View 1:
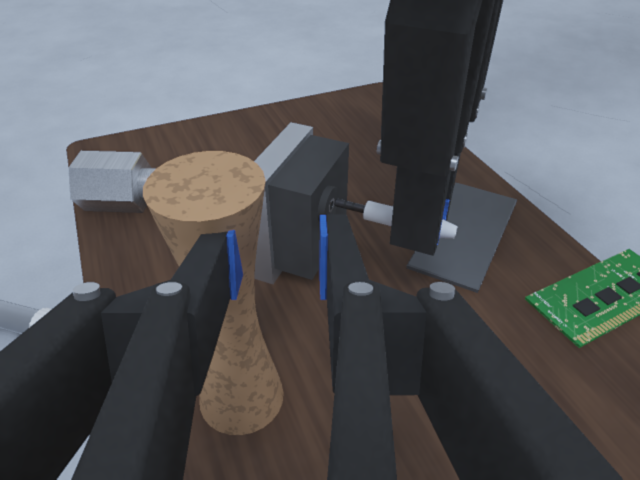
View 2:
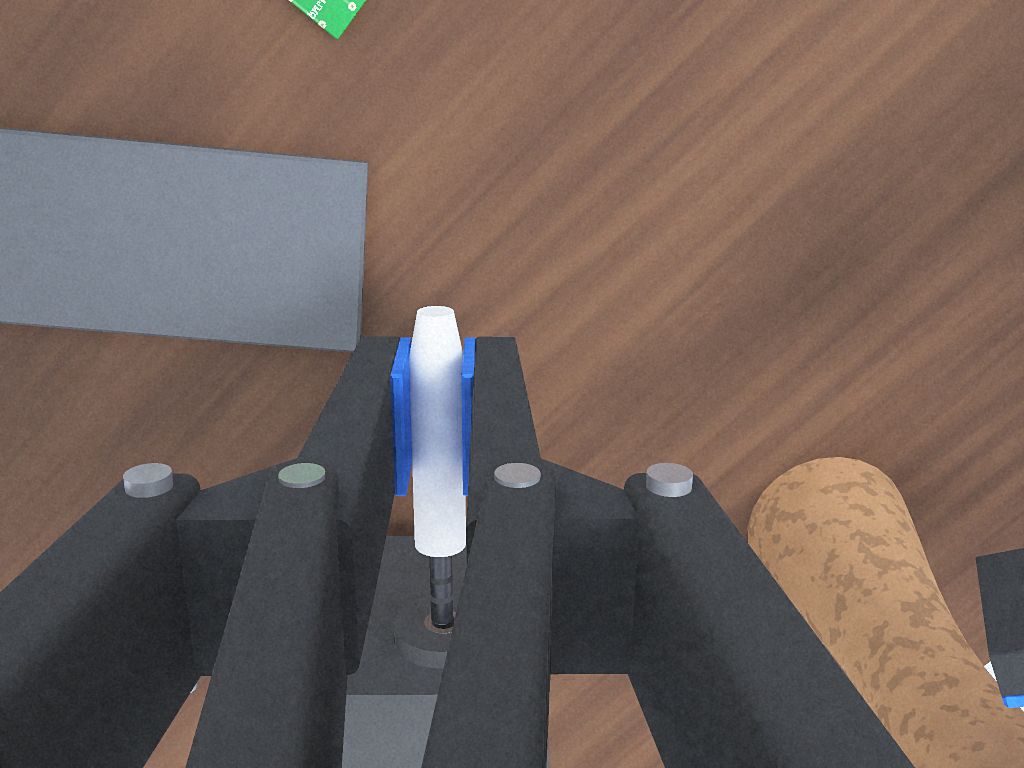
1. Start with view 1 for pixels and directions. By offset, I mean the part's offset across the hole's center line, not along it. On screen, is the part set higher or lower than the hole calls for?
higher

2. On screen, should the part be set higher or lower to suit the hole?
lower

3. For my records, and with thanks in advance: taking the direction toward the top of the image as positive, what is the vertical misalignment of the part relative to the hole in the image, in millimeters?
+2 mm

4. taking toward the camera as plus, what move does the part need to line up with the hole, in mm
-1 mm
